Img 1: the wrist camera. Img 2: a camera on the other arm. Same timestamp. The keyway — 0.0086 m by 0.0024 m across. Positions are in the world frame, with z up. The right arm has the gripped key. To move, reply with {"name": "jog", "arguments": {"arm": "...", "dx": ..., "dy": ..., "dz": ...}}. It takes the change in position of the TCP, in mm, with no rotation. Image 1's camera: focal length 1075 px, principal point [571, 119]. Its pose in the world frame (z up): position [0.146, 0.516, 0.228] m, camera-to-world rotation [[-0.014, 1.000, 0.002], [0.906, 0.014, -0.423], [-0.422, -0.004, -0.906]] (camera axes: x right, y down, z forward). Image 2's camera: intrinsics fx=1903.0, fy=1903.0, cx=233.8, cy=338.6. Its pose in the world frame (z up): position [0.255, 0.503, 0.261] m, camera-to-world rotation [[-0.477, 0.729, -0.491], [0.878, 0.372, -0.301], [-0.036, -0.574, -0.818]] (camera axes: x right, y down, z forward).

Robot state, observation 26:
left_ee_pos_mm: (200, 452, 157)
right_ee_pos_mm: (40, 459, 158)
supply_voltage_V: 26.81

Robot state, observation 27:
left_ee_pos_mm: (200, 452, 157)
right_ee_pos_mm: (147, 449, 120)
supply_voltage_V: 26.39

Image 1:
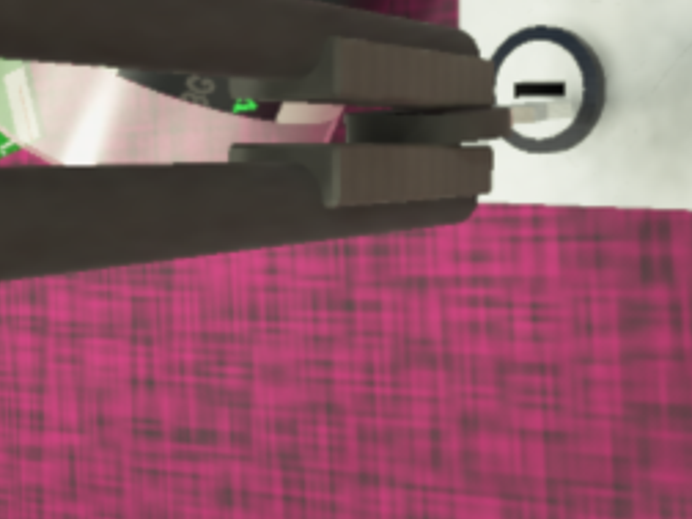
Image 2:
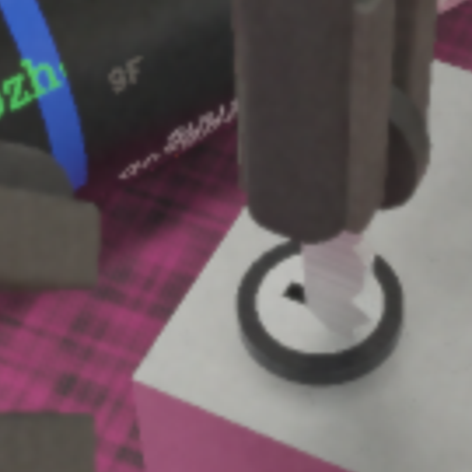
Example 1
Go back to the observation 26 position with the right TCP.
{"name": "jog", "arguments": {"arm": "right", "dx": -107, "dy": 10, "dz": 38}}
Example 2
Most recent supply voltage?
26.39 V
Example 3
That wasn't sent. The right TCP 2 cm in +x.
{"name": "jog", "arguments": {"arm": "right", "dx": 20, "dy": 0, "dz": 0}}
